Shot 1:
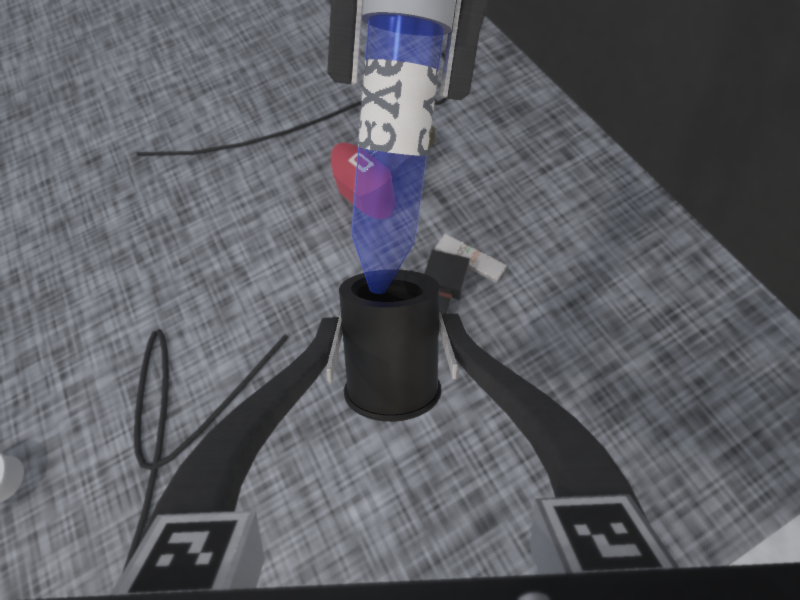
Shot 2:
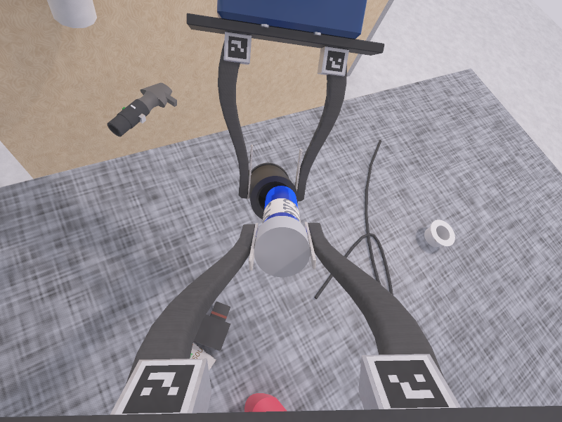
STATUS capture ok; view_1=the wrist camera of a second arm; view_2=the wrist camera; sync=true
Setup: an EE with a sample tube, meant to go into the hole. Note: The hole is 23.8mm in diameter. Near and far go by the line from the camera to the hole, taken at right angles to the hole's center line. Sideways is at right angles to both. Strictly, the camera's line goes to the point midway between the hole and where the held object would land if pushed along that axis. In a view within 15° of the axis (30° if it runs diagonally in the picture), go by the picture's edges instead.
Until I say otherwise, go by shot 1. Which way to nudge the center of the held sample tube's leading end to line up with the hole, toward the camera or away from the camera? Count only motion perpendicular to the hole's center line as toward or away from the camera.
away
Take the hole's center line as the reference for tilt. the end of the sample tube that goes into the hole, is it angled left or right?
left
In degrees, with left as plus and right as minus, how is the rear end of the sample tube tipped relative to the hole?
-8.1°
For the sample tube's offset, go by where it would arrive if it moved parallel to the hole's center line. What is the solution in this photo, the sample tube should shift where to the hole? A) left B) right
B
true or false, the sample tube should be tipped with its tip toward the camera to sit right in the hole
false
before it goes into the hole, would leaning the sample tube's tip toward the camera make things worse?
yes
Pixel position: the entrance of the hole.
[389, 286]
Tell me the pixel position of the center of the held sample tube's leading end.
[377, 290]
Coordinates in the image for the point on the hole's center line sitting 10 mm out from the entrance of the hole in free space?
[388, 260]
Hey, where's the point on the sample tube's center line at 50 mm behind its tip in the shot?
[393, 140]
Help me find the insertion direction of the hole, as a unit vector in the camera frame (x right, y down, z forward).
[0.02, 0.91, 0.40]
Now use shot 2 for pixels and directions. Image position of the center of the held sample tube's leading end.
[280, 192]
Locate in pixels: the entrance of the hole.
[274, 199]
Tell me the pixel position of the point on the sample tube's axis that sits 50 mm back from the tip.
[281, 217]
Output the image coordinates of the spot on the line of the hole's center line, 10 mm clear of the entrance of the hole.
[276, 203]
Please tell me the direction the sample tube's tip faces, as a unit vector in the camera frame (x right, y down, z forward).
[-0.01, -0.35, 0.94]
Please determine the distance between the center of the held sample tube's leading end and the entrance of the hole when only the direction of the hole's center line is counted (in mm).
1 mm
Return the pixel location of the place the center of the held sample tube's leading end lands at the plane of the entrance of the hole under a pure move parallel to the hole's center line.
[280, 192]
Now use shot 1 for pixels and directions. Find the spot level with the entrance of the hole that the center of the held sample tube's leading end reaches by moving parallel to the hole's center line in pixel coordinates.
[377, 293]
